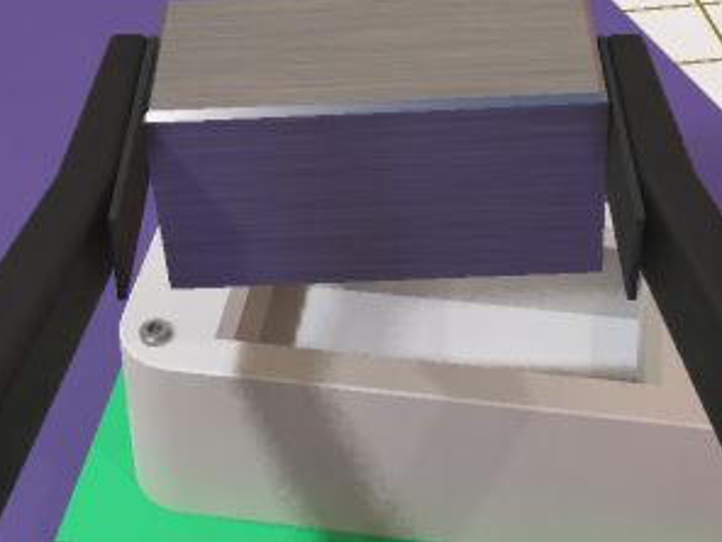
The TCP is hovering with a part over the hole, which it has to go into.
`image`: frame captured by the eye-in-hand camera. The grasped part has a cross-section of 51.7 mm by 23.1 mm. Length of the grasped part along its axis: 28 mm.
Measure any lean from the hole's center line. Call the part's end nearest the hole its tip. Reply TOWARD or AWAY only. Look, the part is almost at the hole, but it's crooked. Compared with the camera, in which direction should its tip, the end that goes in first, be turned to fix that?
TOWARD
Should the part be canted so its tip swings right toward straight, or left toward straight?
Left
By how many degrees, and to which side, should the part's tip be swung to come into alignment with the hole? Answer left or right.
3 degrees, left
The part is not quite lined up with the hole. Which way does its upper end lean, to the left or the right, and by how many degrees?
To the left, 3°
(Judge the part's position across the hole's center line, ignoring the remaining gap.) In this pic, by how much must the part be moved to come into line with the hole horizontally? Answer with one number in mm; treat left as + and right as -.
-8 mm
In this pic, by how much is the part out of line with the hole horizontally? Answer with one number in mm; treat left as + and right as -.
+8 mm
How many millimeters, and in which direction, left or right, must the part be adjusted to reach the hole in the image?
8 mm, right
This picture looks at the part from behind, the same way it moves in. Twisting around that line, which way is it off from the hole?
Counterclockwise.
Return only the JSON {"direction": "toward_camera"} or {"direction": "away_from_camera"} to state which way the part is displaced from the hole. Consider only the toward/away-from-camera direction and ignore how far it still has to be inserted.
{"direction": "toward_camera"}
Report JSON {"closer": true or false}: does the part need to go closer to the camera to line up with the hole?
{"closer": false}
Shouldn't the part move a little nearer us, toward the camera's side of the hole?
No
